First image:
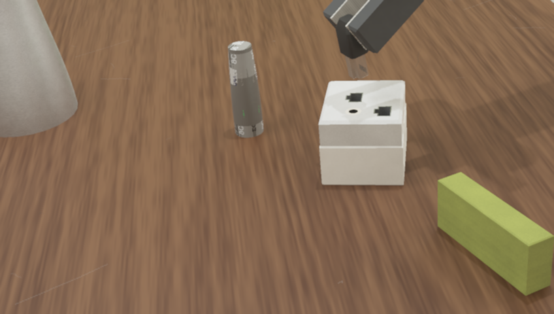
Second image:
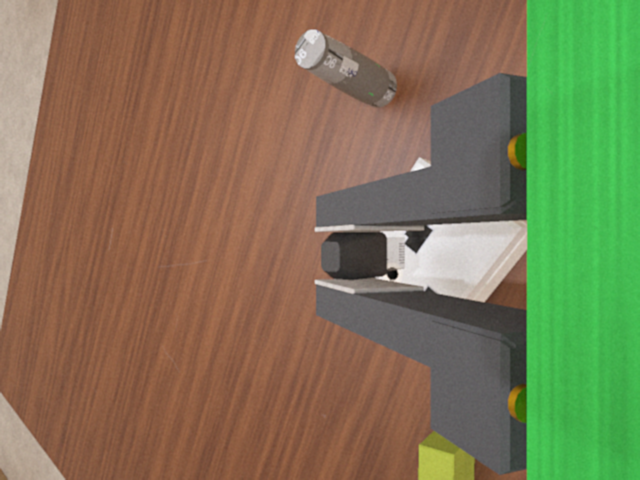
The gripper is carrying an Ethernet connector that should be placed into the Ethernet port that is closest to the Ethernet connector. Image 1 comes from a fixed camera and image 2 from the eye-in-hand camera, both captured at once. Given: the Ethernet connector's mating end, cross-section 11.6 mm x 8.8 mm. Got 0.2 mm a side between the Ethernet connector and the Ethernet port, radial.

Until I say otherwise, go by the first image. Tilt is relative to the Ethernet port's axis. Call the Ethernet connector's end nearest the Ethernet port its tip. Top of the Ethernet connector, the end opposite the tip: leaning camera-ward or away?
Camera-ward
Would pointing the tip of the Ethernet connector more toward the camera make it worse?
No
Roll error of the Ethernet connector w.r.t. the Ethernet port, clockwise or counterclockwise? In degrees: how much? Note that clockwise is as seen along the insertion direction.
Counterclockwise, 37°
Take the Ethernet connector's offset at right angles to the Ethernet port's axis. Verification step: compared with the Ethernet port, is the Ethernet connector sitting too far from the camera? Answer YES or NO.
NO
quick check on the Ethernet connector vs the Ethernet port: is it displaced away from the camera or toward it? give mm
toward the camera, 5.2 mm
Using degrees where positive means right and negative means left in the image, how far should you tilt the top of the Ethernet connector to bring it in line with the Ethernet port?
8°
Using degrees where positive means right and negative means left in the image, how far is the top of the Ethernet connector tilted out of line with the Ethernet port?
-8°
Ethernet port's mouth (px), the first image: (355, 97)
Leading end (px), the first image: (358, 74)
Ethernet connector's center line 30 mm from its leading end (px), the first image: (350, 29)
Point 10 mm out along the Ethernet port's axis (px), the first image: (355, 82)
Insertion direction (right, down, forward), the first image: [0.09, 0.87, 0.49]
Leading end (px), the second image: (397, 252)
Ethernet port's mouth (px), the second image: (418, 237)
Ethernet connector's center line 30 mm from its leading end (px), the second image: (345, 255)
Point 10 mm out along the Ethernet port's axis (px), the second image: (408, 237)
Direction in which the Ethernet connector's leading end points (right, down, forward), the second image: [0.69, -0.01, 0.72]
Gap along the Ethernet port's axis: 17.9 mm
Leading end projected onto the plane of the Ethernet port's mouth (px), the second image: (417, 251)
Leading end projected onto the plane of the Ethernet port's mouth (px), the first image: (360, 100)
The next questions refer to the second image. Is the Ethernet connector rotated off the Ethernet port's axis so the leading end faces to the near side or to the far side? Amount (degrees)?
Near side, 9°
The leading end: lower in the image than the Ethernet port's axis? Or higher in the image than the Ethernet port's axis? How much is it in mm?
Lower, 5.8 mm
